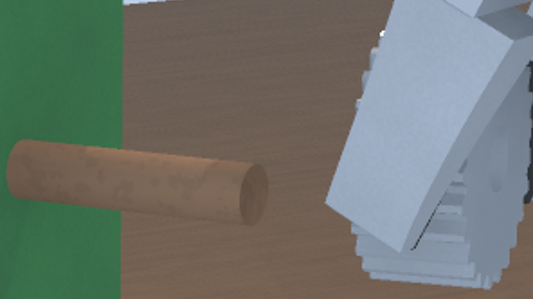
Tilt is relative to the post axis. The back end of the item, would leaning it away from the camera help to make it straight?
No
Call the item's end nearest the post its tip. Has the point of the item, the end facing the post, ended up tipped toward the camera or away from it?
Toward the camera
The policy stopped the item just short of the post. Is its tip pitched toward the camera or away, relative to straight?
Its tip is pitched toward the camera.
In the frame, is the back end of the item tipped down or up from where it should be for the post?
up
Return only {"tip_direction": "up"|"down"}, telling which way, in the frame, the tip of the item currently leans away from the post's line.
{"tip_direction": "down"}
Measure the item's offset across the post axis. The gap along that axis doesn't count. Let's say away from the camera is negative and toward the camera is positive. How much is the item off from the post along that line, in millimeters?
+1.6 mm
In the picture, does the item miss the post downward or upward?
It misses upward in the picture.
